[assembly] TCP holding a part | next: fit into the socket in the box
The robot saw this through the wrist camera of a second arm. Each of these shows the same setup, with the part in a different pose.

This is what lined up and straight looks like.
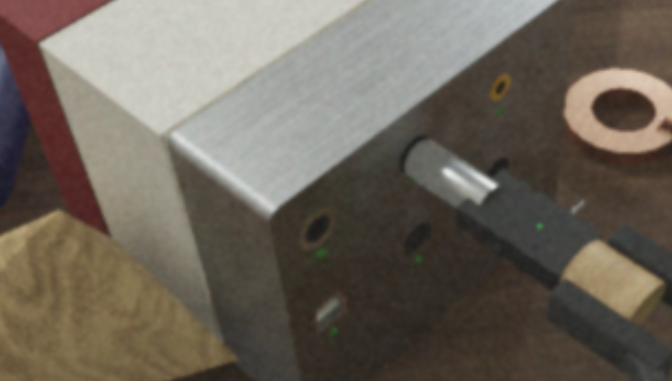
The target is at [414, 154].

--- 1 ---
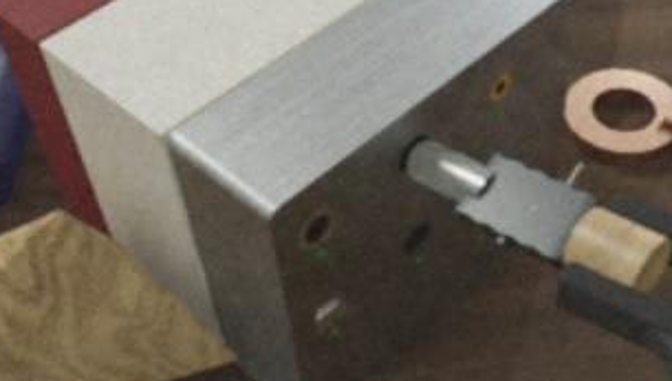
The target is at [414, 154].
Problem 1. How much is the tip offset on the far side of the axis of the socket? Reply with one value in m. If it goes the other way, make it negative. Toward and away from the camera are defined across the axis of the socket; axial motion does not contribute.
-0.0001

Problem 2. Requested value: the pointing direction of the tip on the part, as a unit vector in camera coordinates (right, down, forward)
[-0.72, -0.38, 0.58]

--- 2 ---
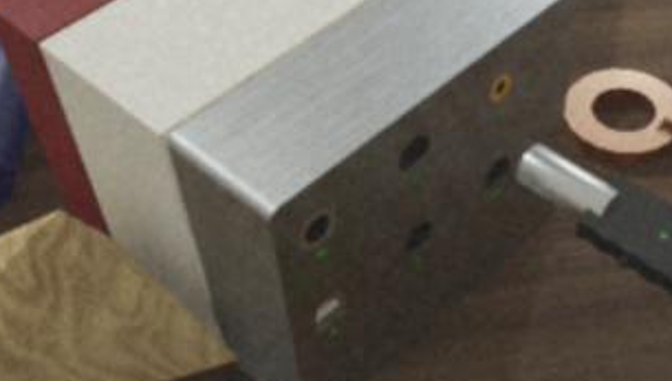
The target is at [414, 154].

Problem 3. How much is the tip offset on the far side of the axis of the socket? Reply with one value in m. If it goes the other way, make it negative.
0.0064

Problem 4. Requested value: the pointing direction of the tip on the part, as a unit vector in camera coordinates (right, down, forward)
[-0.79, -0.52, 0.34]

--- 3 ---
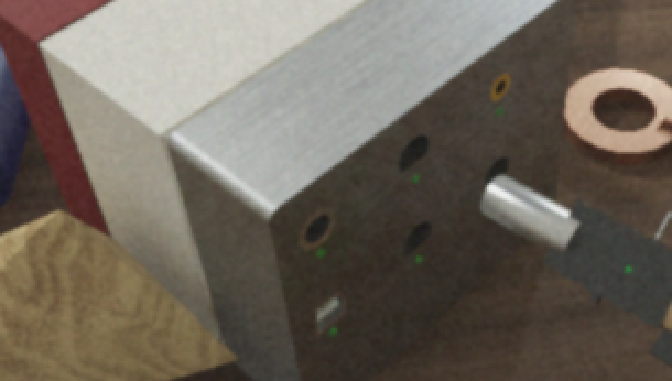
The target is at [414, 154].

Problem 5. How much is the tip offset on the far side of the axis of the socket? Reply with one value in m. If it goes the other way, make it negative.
-0.0015

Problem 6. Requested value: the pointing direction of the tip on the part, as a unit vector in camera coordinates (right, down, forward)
[-0.80, -0.46, 0.39]

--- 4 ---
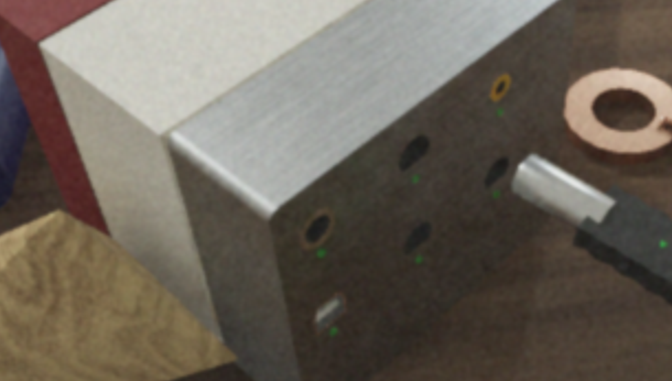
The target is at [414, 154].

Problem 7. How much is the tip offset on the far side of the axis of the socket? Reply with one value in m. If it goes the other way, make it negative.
0.0058

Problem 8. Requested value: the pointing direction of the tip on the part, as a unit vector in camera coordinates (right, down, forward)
[-0.81, -0.51, 0.30]
